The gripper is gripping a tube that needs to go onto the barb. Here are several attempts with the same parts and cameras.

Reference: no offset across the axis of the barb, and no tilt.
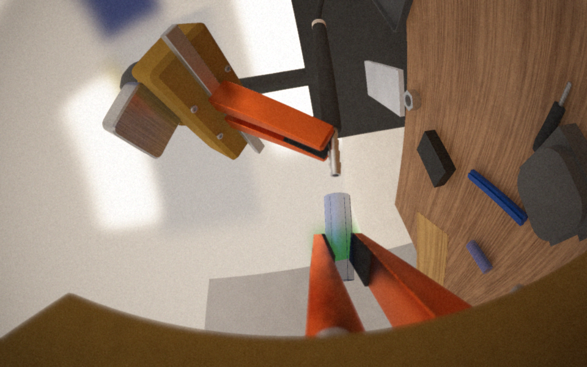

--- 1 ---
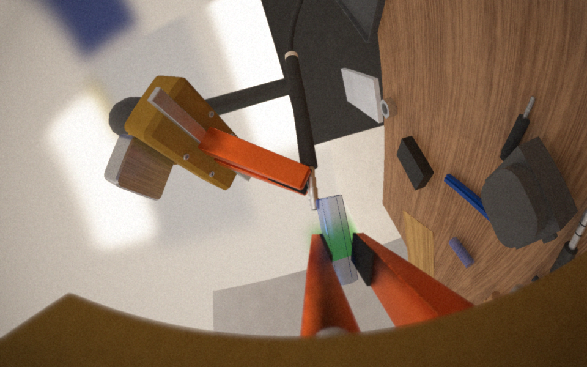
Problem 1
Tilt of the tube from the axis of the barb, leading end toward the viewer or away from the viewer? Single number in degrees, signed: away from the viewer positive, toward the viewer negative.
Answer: -12
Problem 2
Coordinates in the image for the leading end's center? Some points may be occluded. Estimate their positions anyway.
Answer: (328, 197)

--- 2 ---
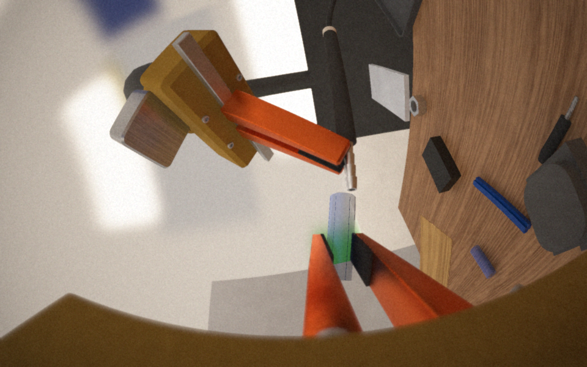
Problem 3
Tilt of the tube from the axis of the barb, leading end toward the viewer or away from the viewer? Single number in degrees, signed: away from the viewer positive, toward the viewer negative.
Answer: 4
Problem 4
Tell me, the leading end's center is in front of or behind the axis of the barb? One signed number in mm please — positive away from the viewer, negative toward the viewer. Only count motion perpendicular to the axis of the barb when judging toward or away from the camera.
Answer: -3.0
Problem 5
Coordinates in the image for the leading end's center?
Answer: (342, 196)

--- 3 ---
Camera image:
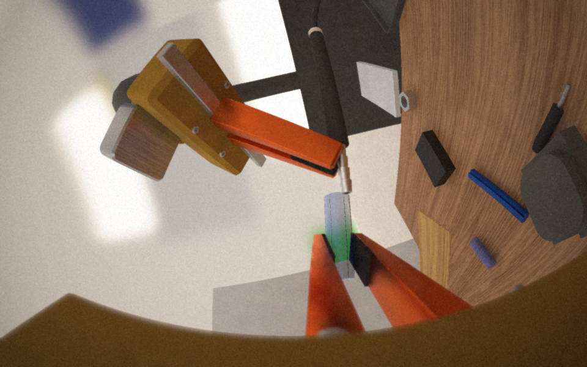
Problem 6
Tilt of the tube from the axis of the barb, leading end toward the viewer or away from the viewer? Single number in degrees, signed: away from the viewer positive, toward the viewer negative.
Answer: 7
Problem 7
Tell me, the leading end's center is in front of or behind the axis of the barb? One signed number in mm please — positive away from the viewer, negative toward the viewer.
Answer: -1.4
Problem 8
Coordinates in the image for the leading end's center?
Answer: (336, 196)

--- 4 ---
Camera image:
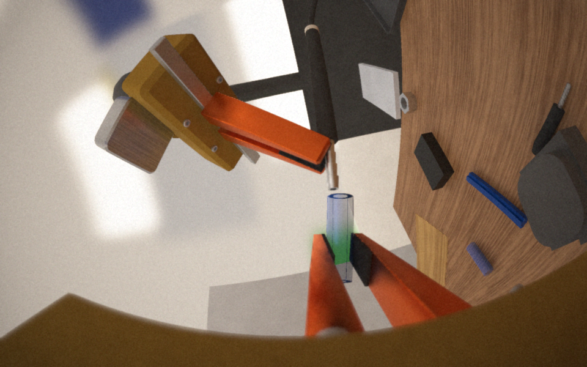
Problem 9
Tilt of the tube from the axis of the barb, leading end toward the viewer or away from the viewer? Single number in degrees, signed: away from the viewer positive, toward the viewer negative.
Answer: -4
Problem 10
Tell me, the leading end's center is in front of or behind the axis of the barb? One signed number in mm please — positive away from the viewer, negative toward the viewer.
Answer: -1.2
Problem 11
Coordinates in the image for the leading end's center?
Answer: (340, 196)

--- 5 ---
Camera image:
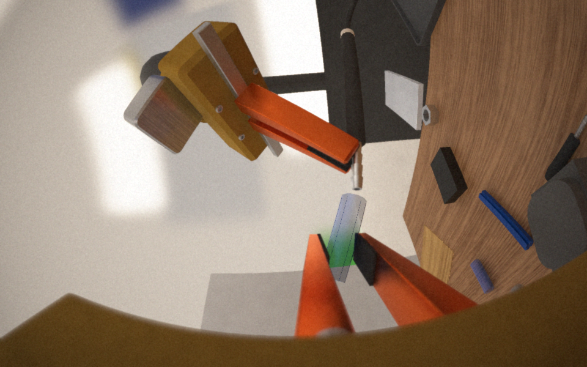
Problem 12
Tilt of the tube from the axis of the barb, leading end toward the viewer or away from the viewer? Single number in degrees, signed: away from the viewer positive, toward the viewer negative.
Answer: 4
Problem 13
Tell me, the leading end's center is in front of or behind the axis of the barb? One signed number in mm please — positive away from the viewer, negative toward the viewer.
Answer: -3.4
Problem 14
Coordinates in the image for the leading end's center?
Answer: (354, 198)

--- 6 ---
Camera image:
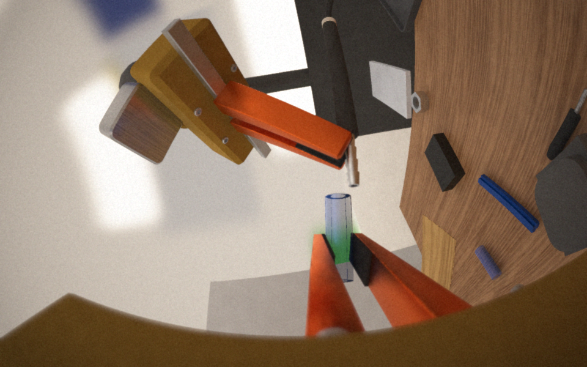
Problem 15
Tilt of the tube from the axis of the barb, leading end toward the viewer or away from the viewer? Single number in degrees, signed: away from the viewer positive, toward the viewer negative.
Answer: -3
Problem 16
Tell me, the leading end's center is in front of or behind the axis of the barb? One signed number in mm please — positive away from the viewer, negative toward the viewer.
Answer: 3.9
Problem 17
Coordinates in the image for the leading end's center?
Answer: (337, 196)

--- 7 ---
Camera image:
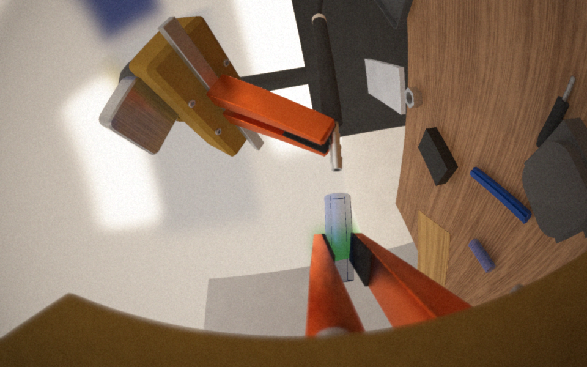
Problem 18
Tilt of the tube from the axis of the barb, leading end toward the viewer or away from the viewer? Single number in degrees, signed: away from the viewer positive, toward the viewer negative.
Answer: -2
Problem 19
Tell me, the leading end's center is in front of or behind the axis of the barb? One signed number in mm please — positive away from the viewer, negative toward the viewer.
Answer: 3.7
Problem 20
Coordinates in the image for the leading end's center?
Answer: (337, 196)
